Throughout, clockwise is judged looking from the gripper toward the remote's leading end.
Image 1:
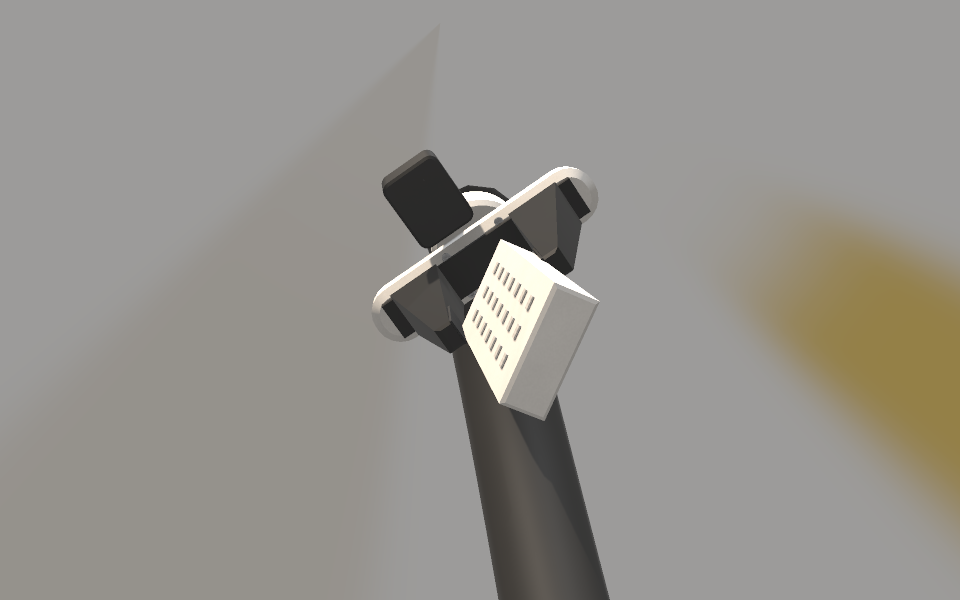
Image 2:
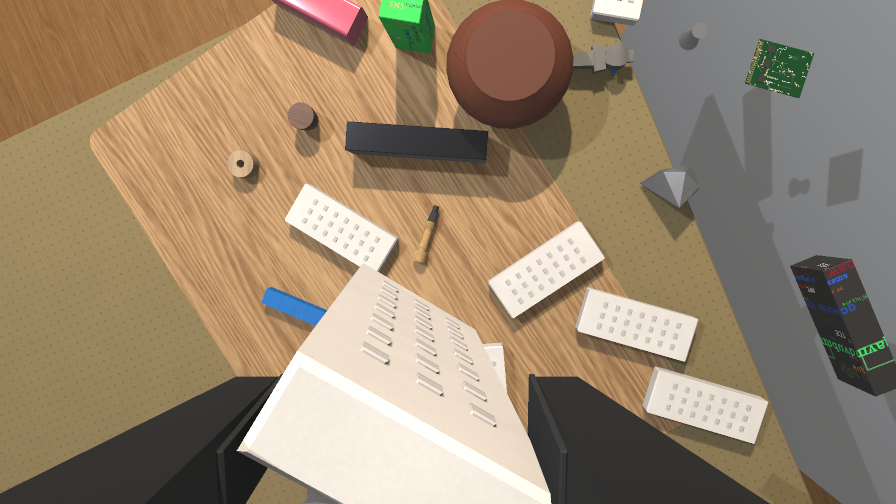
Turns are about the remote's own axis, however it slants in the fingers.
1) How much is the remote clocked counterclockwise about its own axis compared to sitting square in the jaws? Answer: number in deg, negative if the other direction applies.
-32

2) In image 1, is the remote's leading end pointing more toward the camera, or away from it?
toward

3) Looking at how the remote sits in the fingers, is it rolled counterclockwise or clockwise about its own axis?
clockwise
